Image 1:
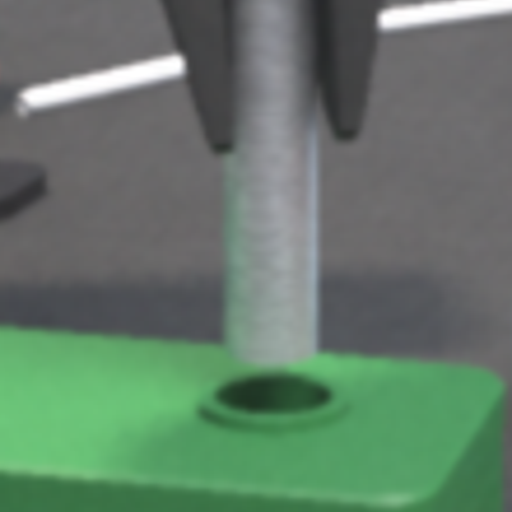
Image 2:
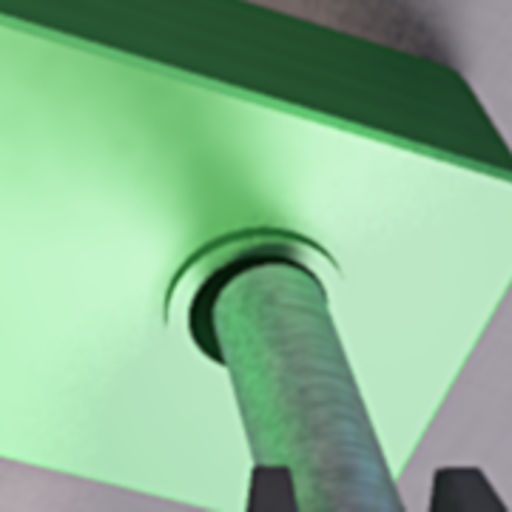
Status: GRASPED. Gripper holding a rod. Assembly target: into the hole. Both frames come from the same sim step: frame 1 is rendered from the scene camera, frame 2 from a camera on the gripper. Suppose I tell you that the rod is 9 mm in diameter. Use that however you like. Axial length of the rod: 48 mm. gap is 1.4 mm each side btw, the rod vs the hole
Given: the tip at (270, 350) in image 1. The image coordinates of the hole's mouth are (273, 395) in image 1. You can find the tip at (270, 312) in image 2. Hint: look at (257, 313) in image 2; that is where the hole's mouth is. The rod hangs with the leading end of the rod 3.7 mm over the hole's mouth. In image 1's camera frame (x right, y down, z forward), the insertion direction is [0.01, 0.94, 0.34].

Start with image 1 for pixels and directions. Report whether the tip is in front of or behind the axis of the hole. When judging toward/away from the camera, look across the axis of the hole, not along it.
Behind
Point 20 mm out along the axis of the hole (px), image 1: (272, 200)
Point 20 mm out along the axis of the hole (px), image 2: (314, 494)
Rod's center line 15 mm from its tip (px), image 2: (314, 447)
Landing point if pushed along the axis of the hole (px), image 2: (260, 283)
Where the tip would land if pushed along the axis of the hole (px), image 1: (270, 385)
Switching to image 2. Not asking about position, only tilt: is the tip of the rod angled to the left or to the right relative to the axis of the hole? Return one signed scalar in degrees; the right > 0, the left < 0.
0.0
